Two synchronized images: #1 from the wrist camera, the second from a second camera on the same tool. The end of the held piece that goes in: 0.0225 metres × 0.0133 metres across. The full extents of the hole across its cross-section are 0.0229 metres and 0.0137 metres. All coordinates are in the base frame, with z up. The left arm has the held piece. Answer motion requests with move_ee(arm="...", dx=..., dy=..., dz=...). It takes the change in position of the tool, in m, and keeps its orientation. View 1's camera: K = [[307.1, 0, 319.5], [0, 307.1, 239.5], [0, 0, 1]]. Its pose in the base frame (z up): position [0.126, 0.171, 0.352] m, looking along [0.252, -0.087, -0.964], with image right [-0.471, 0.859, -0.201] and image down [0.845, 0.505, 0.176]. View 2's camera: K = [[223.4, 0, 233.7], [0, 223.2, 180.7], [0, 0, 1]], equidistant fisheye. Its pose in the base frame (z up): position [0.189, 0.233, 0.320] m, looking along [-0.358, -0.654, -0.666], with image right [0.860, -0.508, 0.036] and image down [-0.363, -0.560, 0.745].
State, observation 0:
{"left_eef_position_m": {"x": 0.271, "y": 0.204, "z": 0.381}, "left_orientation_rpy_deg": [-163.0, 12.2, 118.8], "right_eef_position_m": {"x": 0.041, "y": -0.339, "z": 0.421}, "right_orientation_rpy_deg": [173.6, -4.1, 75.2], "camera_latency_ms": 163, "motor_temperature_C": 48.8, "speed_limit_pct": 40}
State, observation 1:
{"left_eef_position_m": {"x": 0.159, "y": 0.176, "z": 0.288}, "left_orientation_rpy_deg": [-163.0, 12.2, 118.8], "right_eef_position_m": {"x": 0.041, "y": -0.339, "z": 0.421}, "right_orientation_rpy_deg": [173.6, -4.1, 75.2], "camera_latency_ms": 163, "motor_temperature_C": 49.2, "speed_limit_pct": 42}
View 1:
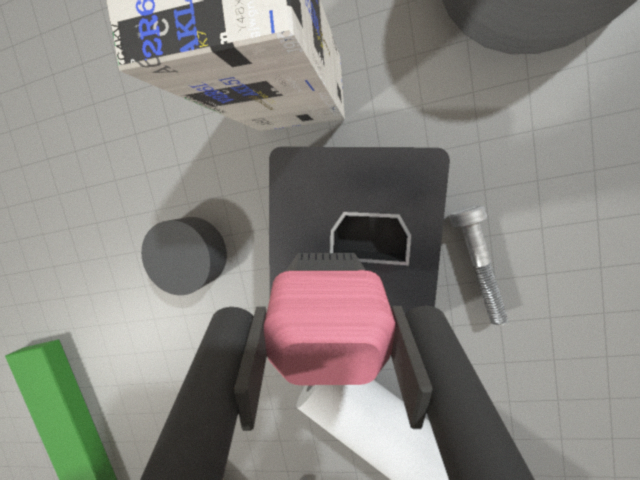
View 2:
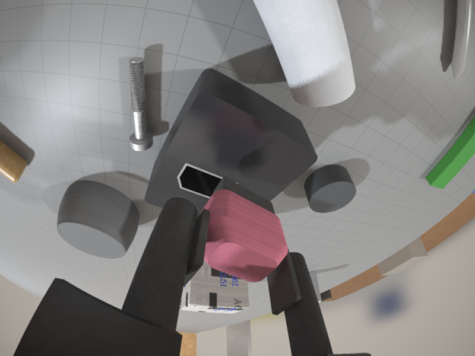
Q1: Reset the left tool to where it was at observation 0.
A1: move_ee(arm="left", dx=0.112, dy=0.028, dz=0.093)
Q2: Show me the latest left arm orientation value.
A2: [-163.0, 12.2, 118.8]
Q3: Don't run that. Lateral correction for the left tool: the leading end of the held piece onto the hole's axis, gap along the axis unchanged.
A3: move_ee(arm="left", dx=-0.013, dy=0.006, dz=0.000)
